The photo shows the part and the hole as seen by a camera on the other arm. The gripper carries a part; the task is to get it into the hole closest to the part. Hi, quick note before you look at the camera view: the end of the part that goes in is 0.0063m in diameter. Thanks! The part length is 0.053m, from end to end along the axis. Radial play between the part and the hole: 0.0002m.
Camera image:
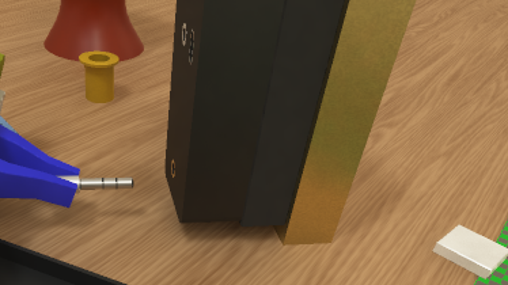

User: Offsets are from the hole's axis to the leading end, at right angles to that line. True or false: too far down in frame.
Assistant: True

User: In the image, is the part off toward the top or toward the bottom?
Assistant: Bottom

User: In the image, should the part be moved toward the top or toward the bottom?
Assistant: Top
